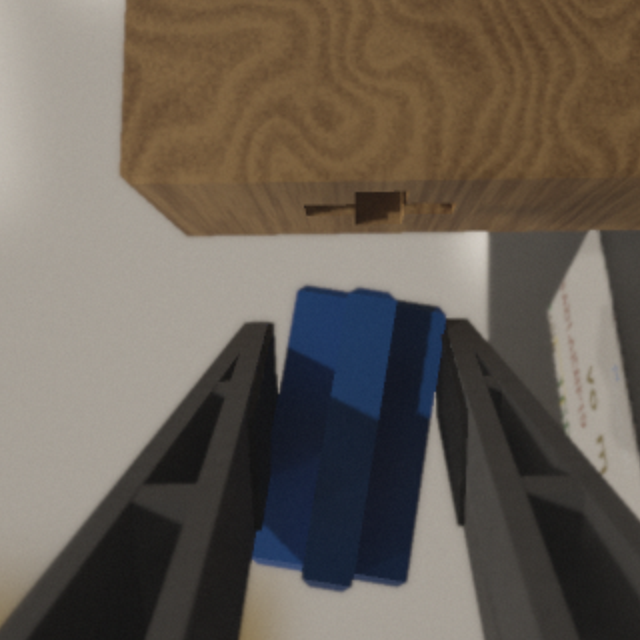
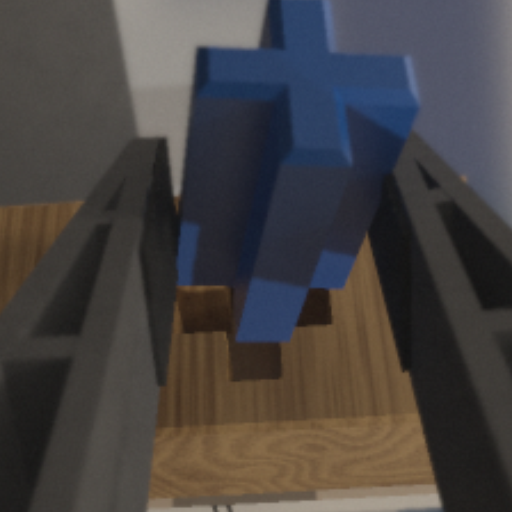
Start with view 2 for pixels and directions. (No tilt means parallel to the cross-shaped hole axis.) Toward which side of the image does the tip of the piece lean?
Left

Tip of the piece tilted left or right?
Left

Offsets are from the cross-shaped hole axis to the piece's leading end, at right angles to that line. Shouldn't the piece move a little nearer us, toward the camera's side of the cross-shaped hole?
No

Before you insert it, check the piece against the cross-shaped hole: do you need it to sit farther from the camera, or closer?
Farther

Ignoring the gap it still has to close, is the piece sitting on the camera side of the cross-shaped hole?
Yes

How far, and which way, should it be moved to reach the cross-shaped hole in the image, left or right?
1.4 mm left

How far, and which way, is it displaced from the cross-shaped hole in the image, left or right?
1.4 mm right

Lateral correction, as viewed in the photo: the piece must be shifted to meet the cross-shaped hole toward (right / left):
Left
